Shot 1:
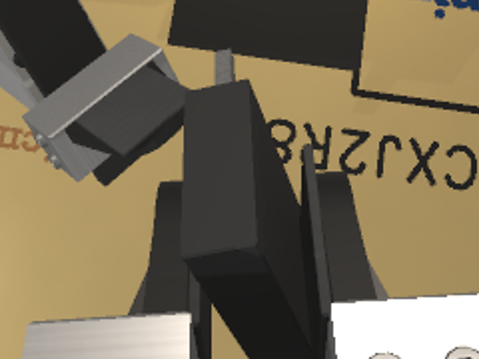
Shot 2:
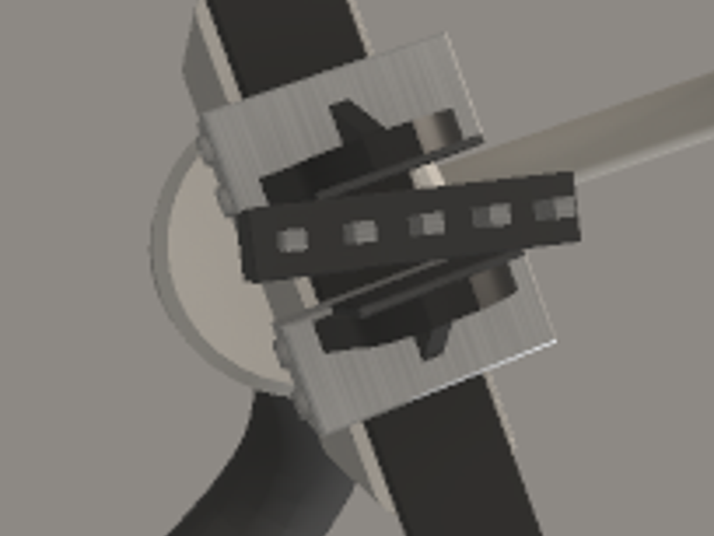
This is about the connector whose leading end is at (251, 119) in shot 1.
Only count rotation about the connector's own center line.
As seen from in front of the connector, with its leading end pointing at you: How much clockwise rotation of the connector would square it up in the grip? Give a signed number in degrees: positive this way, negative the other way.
-13

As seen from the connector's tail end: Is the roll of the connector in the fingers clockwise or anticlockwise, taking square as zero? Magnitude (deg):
anticlockwise, 13°
